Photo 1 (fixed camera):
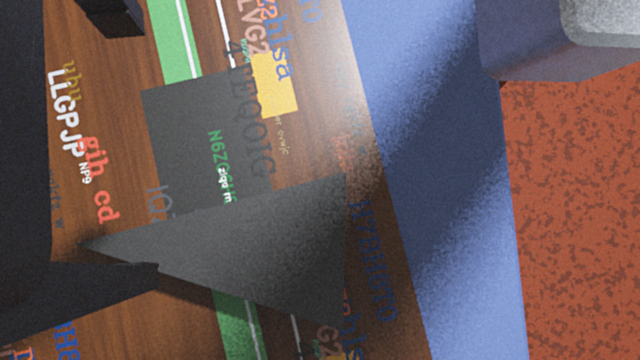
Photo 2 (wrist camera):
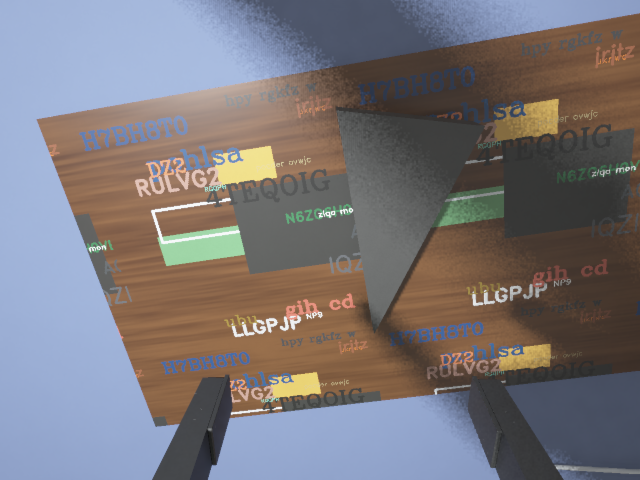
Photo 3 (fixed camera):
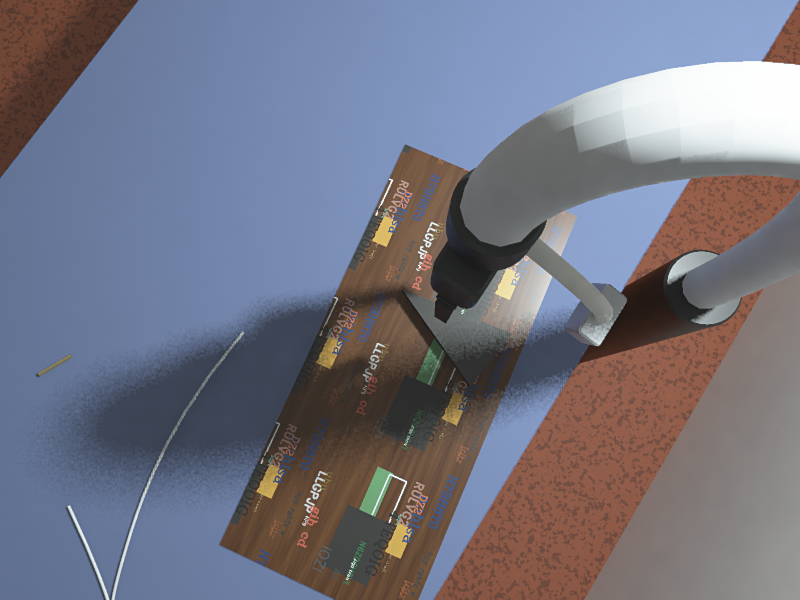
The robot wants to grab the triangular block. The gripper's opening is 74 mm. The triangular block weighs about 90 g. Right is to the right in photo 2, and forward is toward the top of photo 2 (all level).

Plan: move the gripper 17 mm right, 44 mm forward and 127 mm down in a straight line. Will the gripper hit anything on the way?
Yes.
